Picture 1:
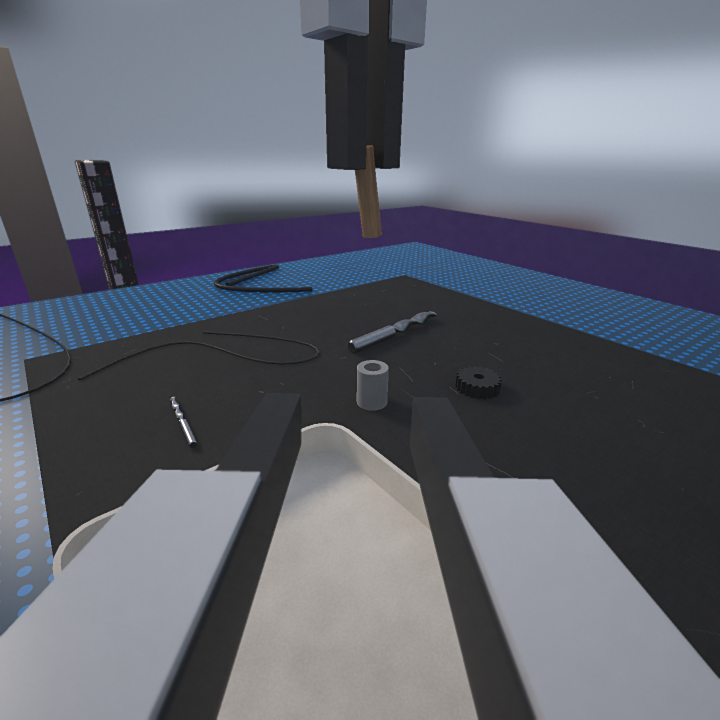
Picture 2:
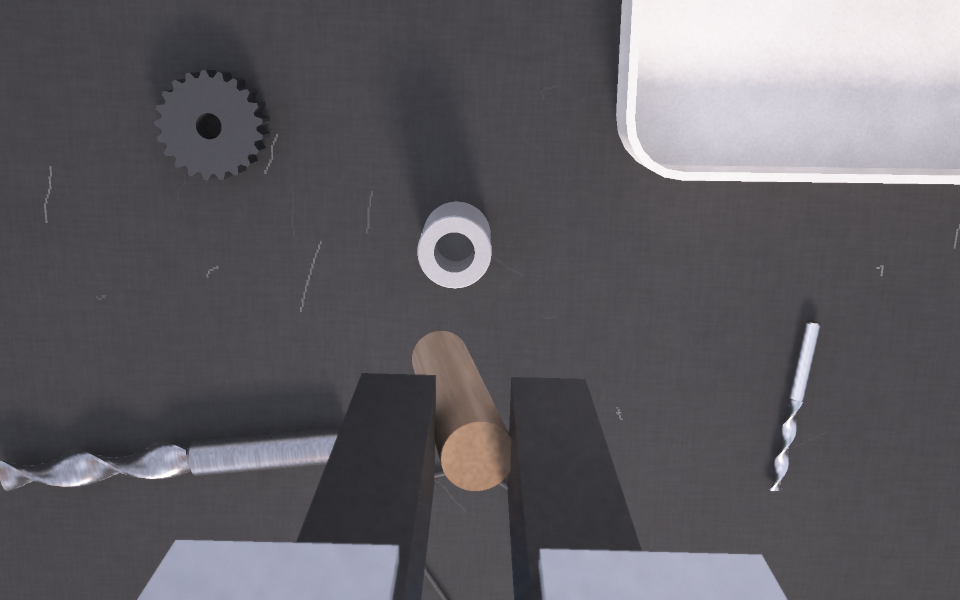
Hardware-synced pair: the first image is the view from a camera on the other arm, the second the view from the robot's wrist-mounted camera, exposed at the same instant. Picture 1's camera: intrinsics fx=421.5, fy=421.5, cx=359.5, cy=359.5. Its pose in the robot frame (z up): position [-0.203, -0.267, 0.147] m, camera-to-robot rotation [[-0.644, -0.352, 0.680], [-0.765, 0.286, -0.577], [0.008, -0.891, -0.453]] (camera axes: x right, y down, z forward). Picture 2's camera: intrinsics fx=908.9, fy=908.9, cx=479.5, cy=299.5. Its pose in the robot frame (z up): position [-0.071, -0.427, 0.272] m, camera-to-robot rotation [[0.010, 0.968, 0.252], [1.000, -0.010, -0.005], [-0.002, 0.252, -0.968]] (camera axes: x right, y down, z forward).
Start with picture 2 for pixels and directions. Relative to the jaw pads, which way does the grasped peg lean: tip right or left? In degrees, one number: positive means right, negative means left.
-10
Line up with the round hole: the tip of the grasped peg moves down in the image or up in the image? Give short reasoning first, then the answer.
Tip at (440, 358), round hole at (454, 252)
Gap along the axis ≈ 85.7 mm
Pushed straight in, it lands at (453, 265)
Its miss has a component of 12.6 px down in the image
Scale that way ≈ 3.39 px/mm
Offset = 12.6 / 3.39 = 3.7 mm
=> Up
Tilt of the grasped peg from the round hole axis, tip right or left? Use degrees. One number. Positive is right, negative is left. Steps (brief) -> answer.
Tip at (440, 358)
30 mm back along its center line: (462, 415)
If it were straight, that would be at (432, 414)
The difference has a component of 29.9 px right
At about 6.0 px/mm, that's 29.9 / 6.0 = 5.0 mm
Its tail end leans asin(5.0 / 30) = 10° that way, so its tip points left
=> -10
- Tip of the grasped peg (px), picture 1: (372, 235)
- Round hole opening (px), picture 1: (372, 367)
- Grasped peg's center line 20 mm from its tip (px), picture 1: (368, 199)
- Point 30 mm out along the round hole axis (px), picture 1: (373, 325)
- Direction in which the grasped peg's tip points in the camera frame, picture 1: [0.13, 0.83, 0.54]
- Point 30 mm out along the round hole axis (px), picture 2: (450, 276)
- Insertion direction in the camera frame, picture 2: [0.00, -0.25, 0.97]
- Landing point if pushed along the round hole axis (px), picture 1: (369, 364)
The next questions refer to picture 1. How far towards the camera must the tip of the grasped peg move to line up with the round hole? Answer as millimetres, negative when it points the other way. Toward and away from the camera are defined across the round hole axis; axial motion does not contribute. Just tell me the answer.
3.0
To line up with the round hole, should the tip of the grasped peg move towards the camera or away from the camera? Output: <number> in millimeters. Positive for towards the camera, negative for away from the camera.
3.0
